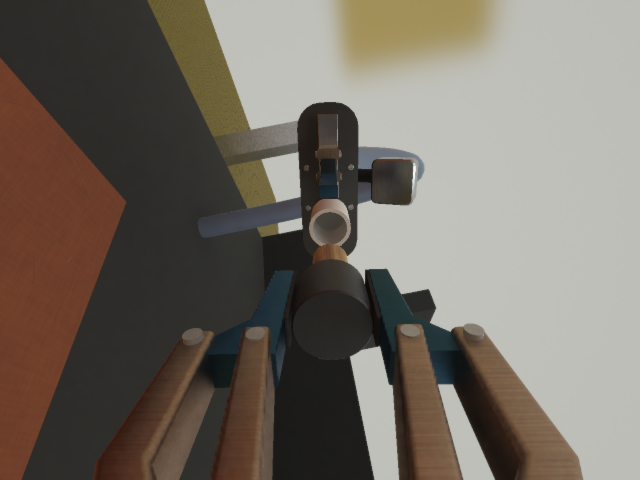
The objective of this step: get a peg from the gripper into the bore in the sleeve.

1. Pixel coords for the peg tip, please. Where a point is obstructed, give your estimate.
[330, 259]
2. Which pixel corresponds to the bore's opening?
[329, 228]
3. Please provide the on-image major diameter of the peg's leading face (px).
34 px
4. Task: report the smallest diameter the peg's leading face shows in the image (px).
31 px
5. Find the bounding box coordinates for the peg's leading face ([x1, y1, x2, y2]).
[312, 243, 347, 275]
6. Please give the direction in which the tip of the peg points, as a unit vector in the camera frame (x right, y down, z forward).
[-0.01, -0.33, 0.94]
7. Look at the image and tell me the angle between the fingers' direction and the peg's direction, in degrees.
1°
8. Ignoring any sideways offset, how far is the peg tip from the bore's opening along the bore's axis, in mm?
29.2 mm
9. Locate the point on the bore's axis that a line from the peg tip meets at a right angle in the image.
[330, 250]
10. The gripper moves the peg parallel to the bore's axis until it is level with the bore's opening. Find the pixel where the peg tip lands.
[329, 236]
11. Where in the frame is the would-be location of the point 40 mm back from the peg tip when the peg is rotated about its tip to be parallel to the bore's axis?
[330, 312]
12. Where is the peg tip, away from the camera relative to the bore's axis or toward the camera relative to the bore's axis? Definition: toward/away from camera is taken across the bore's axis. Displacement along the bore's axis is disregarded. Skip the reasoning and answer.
away
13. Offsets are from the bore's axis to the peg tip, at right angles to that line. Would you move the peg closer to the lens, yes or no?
Yes
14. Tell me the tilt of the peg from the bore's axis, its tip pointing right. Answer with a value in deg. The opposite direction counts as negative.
-1
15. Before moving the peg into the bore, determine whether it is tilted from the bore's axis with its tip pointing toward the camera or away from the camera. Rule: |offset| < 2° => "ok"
ok
